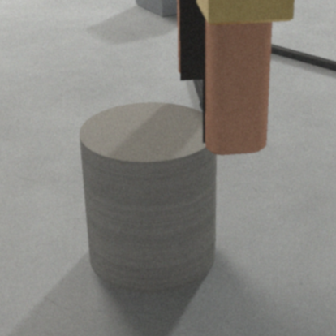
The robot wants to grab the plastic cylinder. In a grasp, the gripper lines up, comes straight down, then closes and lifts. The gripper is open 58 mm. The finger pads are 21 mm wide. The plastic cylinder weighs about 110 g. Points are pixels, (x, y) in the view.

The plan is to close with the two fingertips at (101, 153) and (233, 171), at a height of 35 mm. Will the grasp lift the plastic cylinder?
Yes
